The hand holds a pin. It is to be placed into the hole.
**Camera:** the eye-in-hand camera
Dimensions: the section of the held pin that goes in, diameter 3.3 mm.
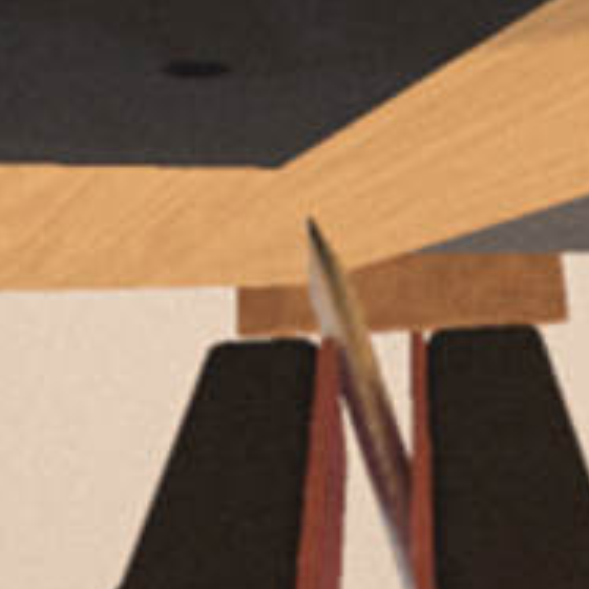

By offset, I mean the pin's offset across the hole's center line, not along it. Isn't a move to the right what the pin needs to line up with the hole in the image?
No
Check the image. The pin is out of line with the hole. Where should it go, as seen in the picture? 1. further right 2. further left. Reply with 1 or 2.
2
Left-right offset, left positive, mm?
-8.9 mm
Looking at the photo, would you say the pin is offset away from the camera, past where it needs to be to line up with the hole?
No
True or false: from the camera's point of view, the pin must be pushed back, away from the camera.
True
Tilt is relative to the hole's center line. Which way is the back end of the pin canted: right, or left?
It's canted right.
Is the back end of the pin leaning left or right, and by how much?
Right, 17°
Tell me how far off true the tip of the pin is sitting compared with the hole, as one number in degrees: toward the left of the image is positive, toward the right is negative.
17°
